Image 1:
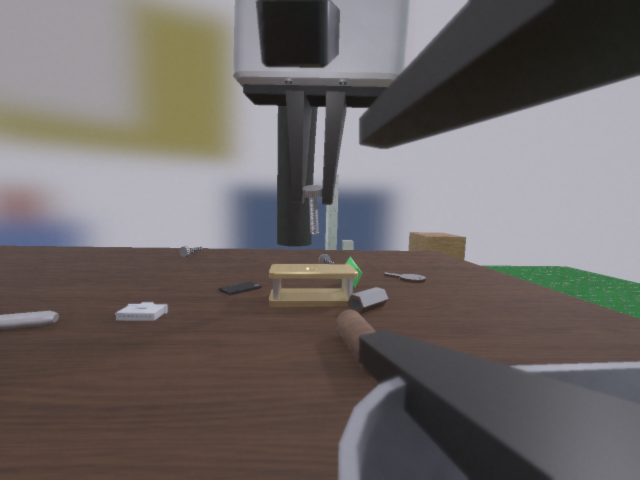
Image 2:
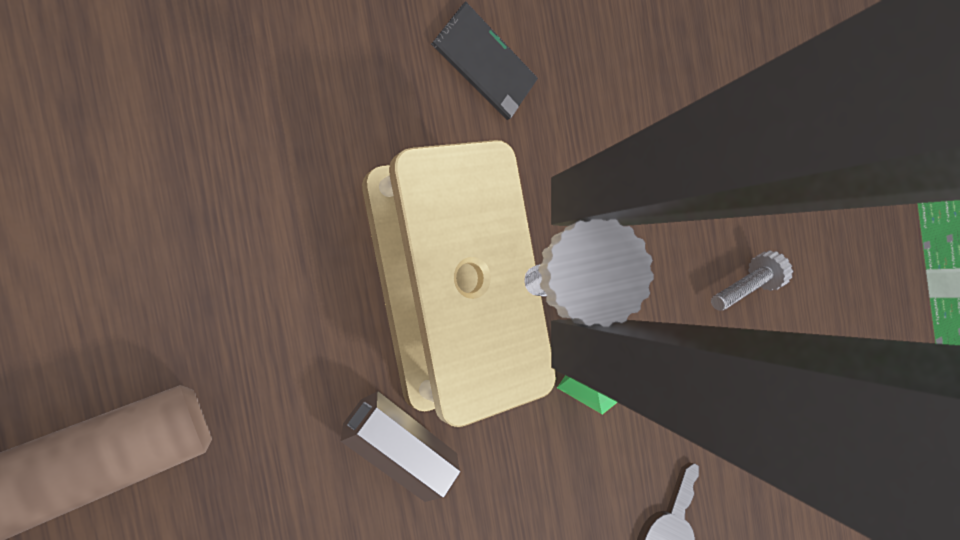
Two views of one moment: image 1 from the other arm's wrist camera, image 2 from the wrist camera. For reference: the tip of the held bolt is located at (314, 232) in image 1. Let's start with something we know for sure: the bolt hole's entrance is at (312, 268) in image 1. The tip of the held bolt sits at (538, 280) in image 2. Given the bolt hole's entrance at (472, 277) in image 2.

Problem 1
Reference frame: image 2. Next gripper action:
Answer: Swing the held bolt's rear end 21° away from the camera, pivoting on its tip. Shift the held bolt 1.4 mm up in the image. Then push it straight in.
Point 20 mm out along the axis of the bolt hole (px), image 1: (312, 242)
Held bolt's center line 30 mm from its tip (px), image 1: (312, 194)
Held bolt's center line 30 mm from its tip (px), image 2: (590, 273)
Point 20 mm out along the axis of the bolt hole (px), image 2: (518, 274)
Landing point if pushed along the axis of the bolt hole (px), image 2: (472, 283)
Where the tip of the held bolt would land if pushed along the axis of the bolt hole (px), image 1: (313, 268)
